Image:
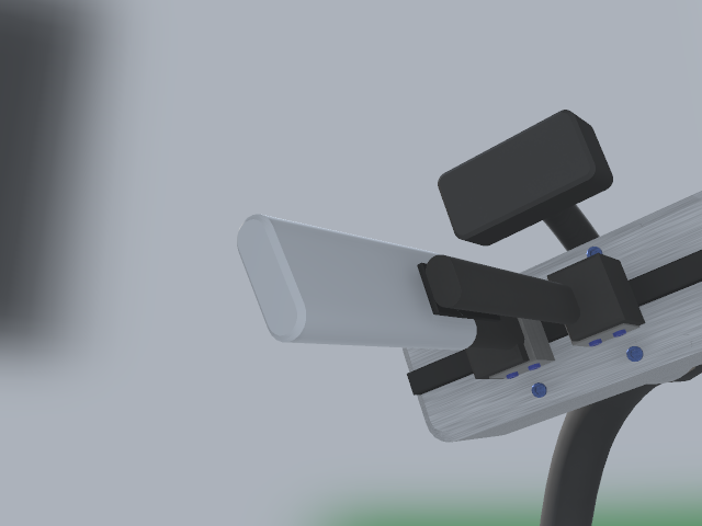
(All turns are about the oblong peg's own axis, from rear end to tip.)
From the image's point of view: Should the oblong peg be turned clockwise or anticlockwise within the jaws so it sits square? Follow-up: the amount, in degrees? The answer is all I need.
7° clockwise
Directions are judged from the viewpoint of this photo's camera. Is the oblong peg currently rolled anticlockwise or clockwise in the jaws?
Anticlockwise
